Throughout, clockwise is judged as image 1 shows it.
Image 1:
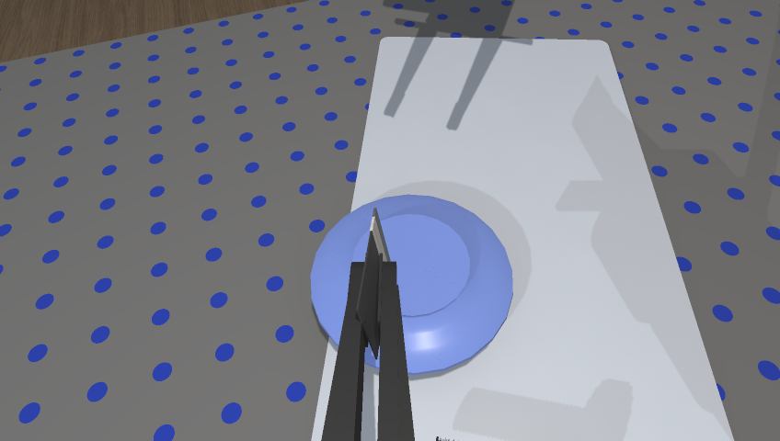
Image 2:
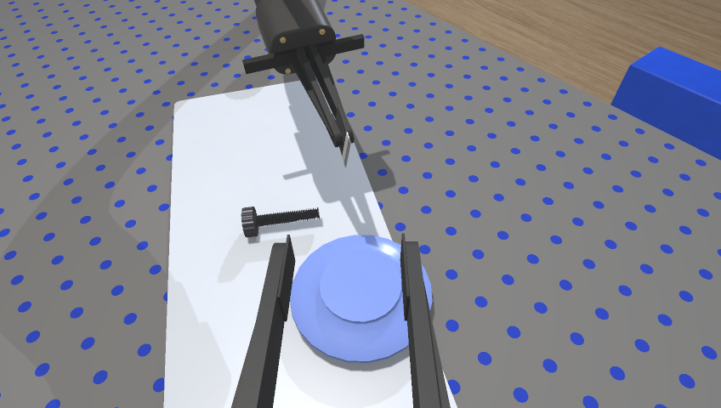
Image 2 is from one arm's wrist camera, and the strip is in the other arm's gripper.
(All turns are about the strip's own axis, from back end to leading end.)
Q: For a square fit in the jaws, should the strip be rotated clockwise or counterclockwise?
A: Clockwise
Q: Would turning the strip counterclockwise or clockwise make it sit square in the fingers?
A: Clockwise
